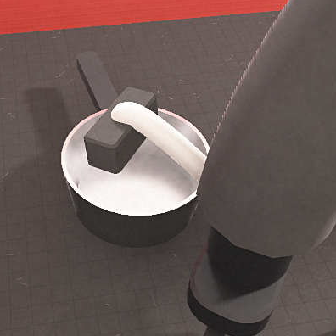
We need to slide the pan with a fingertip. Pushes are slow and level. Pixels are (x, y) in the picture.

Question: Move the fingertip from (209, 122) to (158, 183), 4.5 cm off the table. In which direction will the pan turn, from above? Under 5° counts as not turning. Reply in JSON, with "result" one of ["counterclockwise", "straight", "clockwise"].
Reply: {"result": "clockwise"}
